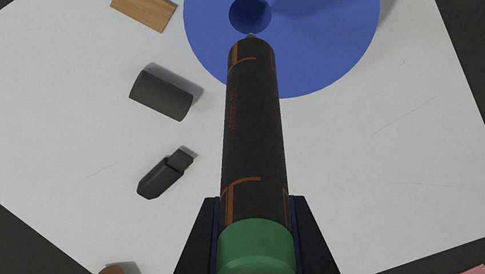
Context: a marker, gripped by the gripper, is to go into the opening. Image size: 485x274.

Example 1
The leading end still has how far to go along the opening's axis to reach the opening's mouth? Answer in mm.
16.5 mm

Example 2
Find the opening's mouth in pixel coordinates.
(250, 15)

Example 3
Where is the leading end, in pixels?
(250, 34)

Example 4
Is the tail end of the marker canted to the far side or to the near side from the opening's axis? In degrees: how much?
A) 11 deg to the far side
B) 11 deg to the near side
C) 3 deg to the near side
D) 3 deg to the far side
C

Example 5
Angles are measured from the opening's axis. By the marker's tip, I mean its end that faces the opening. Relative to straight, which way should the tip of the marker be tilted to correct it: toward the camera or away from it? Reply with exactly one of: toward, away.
toward

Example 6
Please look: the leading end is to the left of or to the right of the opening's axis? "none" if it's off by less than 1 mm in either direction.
none

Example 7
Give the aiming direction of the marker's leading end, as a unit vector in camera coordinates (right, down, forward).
[0.00, -0.59, 0.81]

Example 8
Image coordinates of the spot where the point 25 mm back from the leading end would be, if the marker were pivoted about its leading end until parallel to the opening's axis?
(251, 65)

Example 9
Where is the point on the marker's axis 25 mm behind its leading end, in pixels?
(251, 62)

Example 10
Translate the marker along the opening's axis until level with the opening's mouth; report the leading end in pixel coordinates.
(250, 17)

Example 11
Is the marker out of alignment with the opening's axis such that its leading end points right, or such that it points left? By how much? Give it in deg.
0 deg

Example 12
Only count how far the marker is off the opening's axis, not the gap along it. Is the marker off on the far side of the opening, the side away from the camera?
Yes

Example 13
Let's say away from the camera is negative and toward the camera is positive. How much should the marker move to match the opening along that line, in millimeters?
+1.0 mm
